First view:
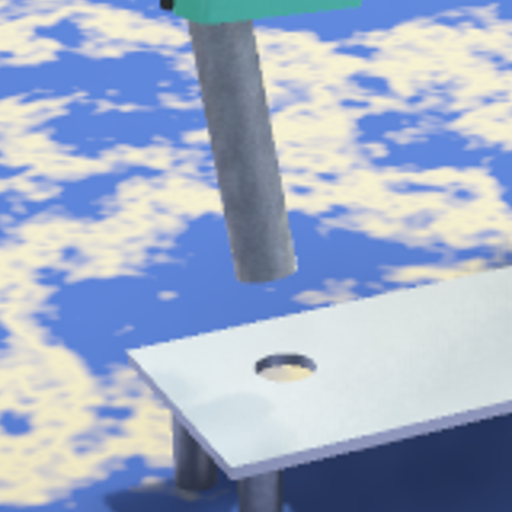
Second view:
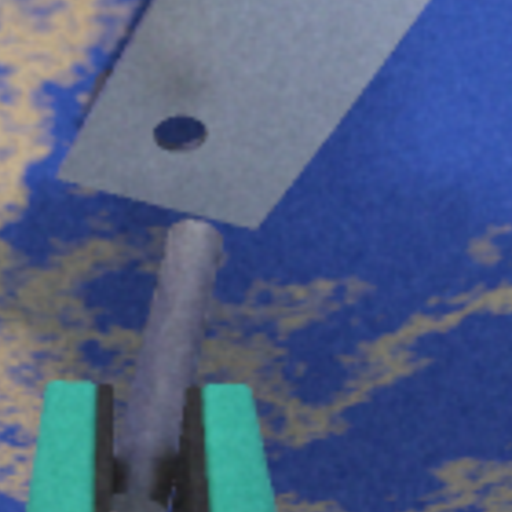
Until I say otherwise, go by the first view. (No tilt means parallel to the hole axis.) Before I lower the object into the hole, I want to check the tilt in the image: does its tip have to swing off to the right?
No

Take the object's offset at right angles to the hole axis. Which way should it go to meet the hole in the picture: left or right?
Right

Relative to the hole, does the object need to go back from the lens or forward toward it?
Back from the lens, 4.0 mm.

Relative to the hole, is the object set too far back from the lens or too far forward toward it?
Too far forward toward the lens, 4.0 mm.

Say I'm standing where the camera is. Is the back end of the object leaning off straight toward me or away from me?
Away
